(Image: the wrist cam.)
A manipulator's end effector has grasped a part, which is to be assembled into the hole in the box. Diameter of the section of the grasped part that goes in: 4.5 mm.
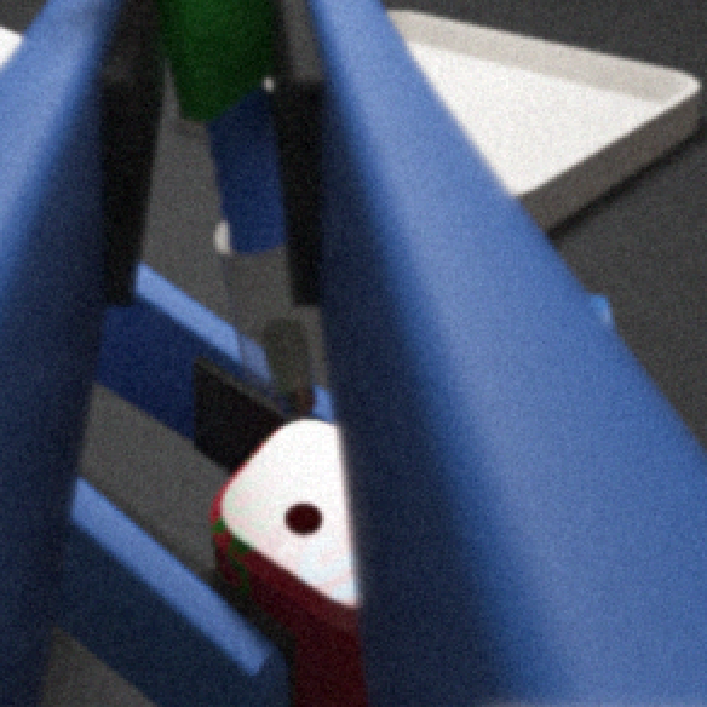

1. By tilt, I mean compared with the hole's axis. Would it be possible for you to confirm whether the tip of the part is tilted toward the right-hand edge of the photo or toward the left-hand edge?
It is tilted toward the right-hand edge.
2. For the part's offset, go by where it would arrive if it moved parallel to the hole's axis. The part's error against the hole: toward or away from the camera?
Toward
